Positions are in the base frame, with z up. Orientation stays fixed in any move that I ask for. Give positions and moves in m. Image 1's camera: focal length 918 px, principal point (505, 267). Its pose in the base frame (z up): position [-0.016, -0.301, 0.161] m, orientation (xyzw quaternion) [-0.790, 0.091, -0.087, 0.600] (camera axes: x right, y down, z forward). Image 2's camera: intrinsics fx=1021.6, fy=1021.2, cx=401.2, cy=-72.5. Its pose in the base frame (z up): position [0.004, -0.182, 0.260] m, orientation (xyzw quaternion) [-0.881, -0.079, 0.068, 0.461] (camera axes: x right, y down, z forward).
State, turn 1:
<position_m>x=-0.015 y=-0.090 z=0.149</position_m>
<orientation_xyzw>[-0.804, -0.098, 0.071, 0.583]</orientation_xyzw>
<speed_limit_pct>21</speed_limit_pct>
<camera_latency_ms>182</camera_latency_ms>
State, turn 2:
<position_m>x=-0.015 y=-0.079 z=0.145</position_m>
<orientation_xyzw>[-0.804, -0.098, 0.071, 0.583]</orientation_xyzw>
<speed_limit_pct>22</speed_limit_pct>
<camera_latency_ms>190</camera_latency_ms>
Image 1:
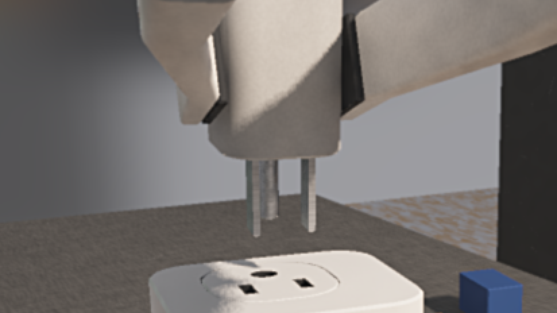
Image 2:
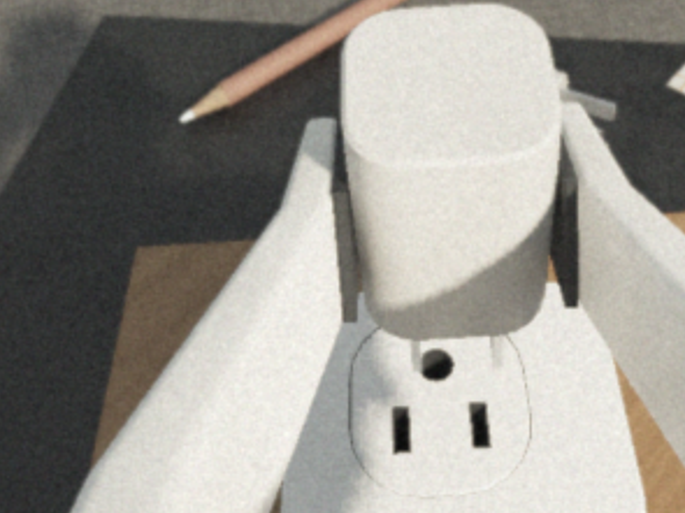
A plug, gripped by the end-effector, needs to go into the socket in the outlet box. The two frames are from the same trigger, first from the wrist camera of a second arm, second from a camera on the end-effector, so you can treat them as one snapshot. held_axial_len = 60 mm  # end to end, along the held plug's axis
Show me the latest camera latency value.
190 ms

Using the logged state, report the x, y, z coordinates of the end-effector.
x=-0.015 y=-0.079 z=0.145
